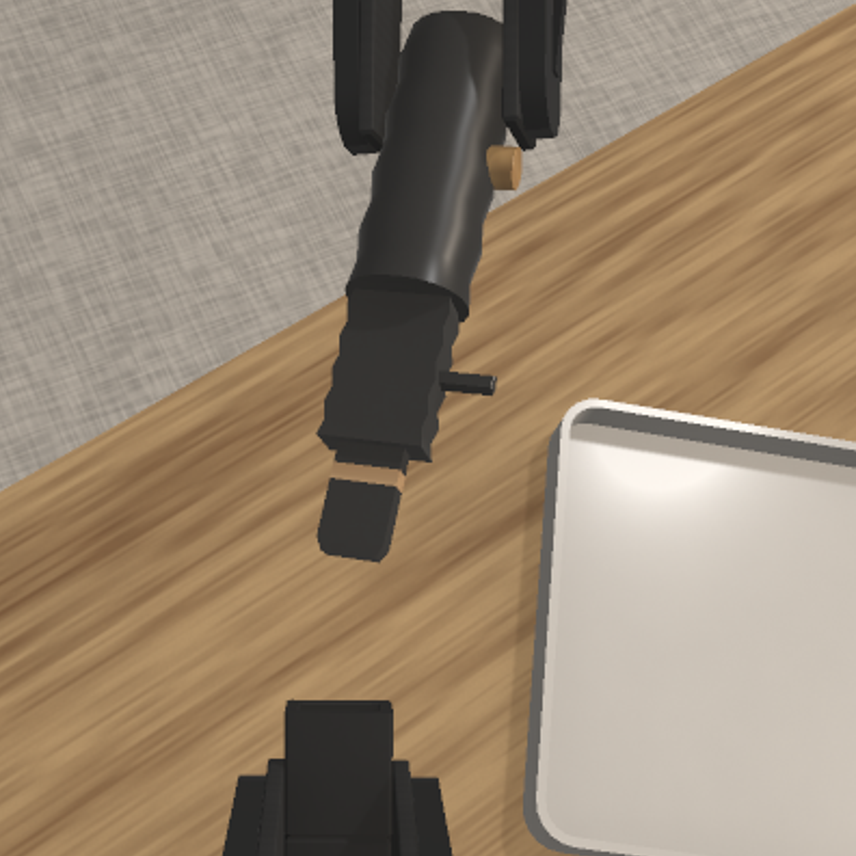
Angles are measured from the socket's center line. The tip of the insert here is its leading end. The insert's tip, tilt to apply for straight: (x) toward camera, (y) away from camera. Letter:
y

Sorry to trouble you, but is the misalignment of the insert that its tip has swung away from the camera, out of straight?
No

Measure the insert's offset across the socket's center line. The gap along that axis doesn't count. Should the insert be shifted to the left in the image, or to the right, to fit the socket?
It should be shifted to the left.

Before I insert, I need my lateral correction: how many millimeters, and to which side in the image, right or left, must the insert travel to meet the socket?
1 mm, left

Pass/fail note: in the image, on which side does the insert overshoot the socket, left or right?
Right

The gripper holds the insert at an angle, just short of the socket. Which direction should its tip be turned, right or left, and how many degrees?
Right, 11.8 degrees
